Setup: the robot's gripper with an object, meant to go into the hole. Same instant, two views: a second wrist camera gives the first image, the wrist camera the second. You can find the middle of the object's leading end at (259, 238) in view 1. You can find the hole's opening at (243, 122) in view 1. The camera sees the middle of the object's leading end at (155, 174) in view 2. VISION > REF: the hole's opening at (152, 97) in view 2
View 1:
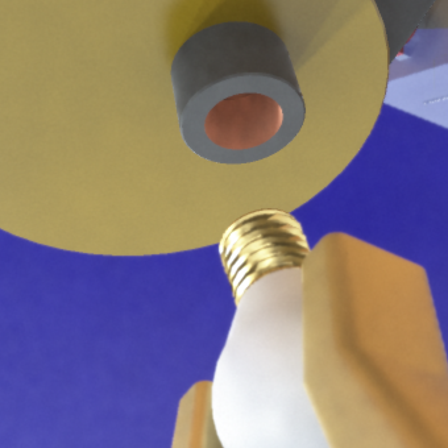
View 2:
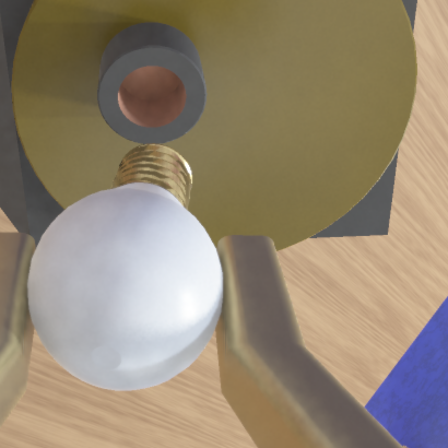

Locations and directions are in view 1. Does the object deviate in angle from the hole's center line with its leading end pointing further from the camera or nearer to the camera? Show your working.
Leading end at (259, 238)
20 mm back along its center line: (294, 332)
If it were straight, that would be at (284, 346)
The difference has a component of 9.3 px nearer to the camera
At about 3.37 px/mm, that's 9.3 / 3.37 = 2.8 mm
Its rear end leans asin(2.8 / 20) = 8° that way, so its leading end points further from the camera
=> Further

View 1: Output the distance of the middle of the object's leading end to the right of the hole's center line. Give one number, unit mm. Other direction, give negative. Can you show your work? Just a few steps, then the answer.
Leading end at (259, 238), hole at (243, 122)
Gap along the axis ≈ 27.9 mm
Pushed straight in, it lands at (232, 119)
Its miss has a component of 10.9 px to the left
Scale that way ≈ 5.39 px/mm
Offset = 10.9 / 5.39 = 2.0 mm
=> -2.0

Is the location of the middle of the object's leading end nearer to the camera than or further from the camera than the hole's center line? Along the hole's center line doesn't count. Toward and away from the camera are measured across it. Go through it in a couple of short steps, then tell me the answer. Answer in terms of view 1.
View 1: leading end at (259, 238), hole at (243, 122)
View 2: leading end at (155, 174), hole at (152, 97)
Let g be the gap along the axis, d the offset away from view 1's camera, and s the offset to the right in view 1
s ≈ -2.0 mm
In view 1 it looks 19.0 mm out along the axis: 0.72 g + 0.7 d + 0.01 s = 19.0
In view 2 it looks 14.2 mm out along the axis: 0.43 g - 0.5 d - 0.76 s = 14.2
Solving: g = 27.8 mm, d = -1.4 mm
=> Nearer
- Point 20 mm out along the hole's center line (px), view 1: (263, 203)
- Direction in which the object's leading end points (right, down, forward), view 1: [-0.30, -0.60, 0.74]
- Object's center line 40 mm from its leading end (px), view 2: (113, 330)
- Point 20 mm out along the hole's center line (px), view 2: (154, 141)
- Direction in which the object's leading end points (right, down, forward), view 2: [0.16, -0.43, 0.89]
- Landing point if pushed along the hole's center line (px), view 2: (152, 107)
